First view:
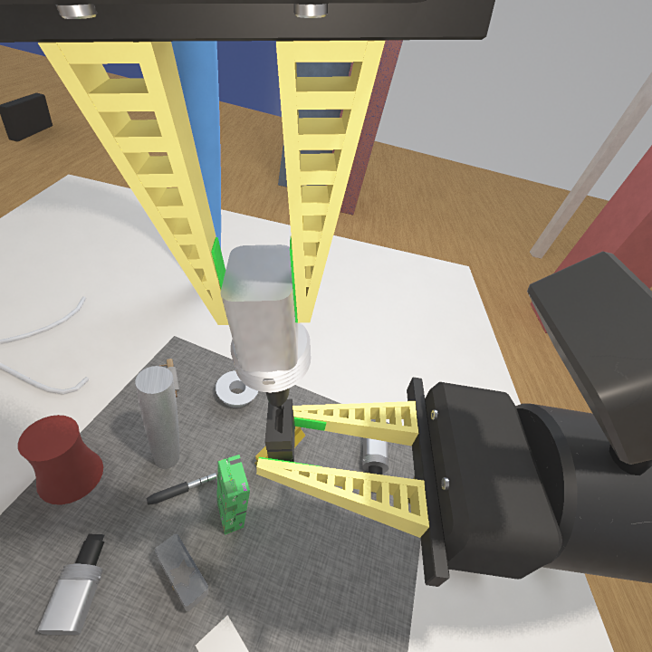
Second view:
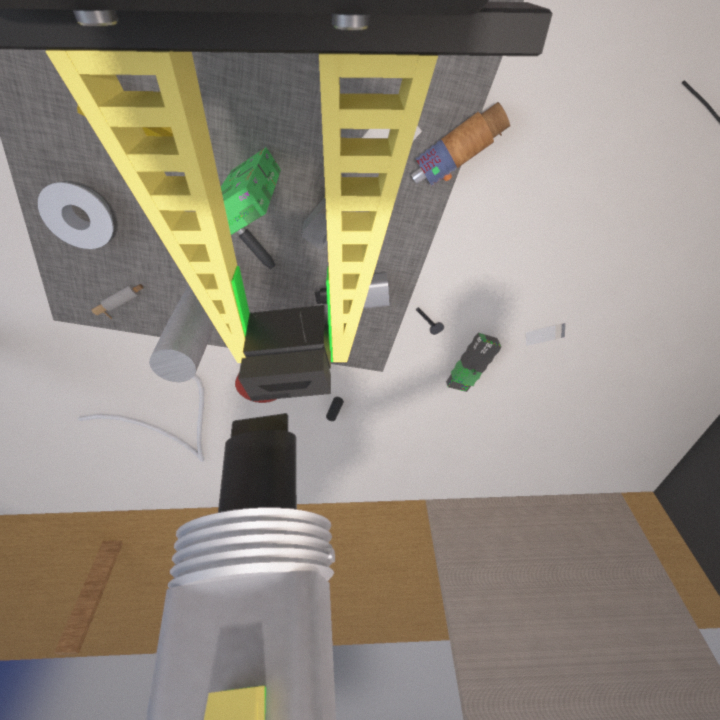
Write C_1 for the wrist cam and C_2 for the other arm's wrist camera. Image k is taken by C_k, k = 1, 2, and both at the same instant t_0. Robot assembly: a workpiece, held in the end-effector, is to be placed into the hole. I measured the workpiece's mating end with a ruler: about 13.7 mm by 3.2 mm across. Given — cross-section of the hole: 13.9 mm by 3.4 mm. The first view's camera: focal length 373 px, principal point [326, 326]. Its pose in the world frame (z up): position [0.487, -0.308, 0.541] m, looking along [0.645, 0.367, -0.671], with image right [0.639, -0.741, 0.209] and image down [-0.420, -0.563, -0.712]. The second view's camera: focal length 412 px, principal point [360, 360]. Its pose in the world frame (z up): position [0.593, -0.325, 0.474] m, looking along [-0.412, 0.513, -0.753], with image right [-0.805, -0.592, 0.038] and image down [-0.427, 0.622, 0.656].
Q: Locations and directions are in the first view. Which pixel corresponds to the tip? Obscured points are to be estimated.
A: [279, 396]
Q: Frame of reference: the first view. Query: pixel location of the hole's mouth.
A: [279, 419]
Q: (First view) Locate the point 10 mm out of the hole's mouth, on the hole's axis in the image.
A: [277, 405]
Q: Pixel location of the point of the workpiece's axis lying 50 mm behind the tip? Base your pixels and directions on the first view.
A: [265, 313]
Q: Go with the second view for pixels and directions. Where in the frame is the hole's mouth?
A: [286, 386]
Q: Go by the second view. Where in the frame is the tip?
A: [261, 419]
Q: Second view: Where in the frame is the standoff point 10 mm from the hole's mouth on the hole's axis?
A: [283, 421]
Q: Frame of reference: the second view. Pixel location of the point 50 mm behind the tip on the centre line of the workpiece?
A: [248, 680]
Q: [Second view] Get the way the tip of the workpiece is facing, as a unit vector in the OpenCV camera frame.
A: [-0.10, -0.79, 0.60]
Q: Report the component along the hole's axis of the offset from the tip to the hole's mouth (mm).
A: 9.3 mm
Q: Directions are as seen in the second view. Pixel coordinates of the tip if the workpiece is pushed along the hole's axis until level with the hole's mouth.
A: [265, 387]
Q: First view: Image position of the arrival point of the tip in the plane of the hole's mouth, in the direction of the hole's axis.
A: [280, 409]
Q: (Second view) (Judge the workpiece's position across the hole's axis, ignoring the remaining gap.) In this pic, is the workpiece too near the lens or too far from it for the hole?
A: Too far
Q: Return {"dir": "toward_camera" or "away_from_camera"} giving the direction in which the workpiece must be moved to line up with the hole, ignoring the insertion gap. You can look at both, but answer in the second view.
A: {"dir": "toward_camera"}
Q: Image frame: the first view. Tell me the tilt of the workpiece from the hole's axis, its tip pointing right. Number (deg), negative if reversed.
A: 1
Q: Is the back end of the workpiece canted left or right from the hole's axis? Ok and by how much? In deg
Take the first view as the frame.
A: left, 1°
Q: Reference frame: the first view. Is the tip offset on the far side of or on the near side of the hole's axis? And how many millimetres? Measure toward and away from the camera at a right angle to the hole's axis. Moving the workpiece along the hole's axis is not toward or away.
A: far side, 5.0 mm
